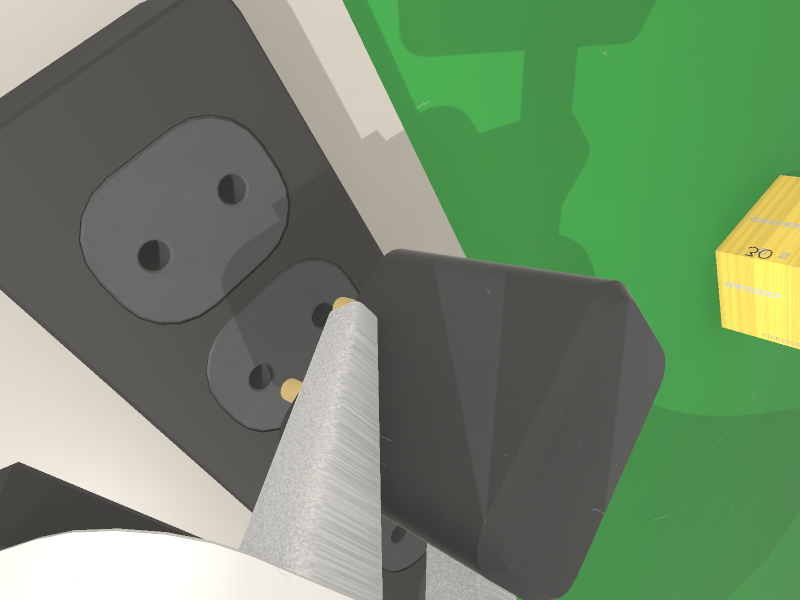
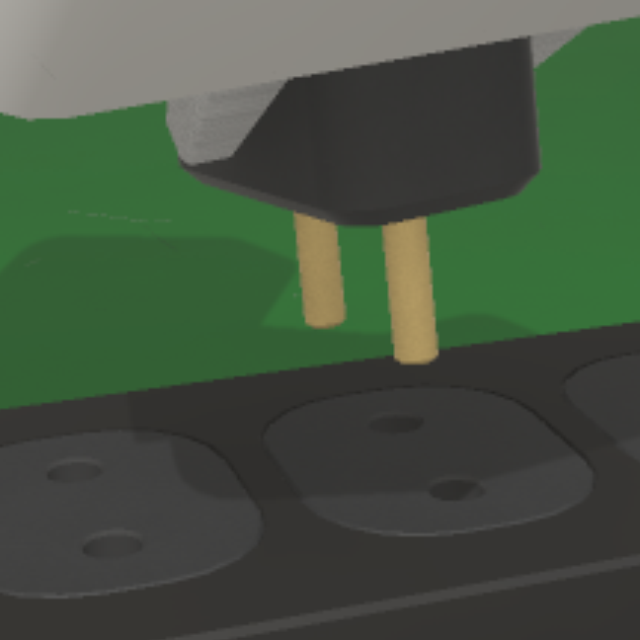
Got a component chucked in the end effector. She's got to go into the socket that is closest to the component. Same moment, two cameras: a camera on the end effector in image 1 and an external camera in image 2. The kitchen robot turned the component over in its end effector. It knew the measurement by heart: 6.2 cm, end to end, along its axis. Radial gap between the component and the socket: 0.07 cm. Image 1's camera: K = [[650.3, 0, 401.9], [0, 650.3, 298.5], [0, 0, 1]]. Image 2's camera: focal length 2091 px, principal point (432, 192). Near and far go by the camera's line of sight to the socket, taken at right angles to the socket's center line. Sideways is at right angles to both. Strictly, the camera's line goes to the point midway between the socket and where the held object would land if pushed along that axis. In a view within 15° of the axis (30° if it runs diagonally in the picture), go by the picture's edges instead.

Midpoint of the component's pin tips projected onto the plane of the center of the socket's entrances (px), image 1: (280, 327)
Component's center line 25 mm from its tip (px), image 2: (346, 104)

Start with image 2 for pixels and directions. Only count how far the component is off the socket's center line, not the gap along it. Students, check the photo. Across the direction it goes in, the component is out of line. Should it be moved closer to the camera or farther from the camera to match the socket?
Farther

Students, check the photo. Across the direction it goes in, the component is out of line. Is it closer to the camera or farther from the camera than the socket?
Closer
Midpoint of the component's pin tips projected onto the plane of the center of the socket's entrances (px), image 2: (371, 461)
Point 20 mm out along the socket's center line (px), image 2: (422, 275)

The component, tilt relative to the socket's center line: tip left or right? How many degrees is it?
Right, 5 degrees
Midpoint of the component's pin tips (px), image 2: (369, 341)
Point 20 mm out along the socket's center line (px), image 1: (347, 377)

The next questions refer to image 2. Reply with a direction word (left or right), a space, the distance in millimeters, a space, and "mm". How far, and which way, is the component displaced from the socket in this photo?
left 6 mm

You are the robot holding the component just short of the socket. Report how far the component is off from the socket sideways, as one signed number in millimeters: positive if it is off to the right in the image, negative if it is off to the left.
-6 mm
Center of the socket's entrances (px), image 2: (424, 453)
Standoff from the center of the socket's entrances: 13 mm
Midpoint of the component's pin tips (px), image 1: (314, 347)

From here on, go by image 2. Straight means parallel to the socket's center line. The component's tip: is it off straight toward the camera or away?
Toward, by 4°.

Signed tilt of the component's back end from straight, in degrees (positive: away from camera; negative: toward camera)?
+4°
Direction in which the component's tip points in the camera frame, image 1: [-0.68, -0.16, 0.72]
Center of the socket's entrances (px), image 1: (293, 345)

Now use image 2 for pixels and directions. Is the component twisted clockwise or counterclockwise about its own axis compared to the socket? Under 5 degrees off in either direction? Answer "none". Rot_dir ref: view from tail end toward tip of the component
Counterclockwise

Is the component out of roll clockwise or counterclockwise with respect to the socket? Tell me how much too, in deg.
Counterclockwise, 11 degrees
